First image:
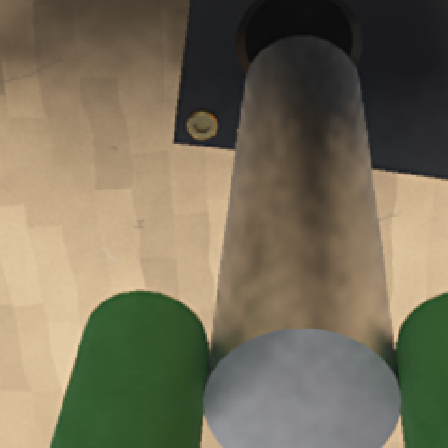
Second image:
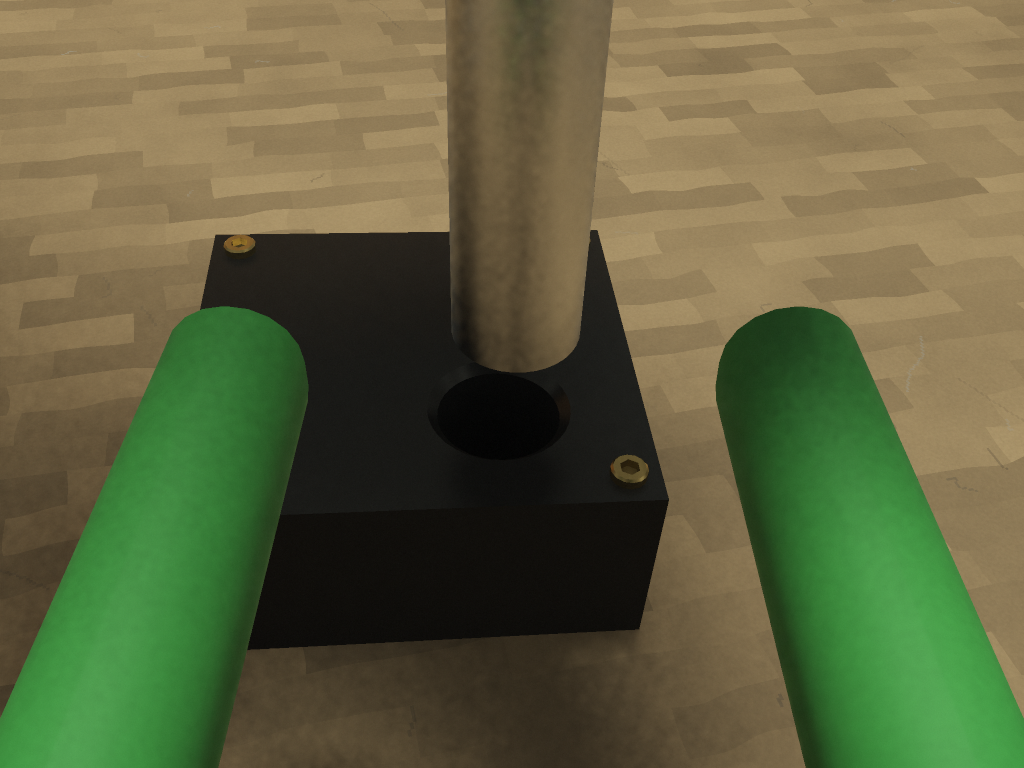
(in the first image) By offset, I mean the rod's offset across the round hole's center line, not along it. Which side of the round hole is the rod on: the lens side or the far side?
the far side

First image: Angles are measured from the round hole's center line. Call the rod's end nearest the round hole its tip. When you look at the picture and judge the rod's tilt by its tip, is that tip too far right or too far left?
The tip is too far right.

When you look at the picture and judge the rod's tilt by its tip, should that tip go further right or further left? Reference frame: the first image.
The tip should go further left.

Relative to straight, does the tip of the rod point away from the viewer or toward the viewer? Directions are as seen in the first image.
away

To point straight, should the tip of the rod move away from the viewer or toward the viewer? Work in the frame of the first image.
toward
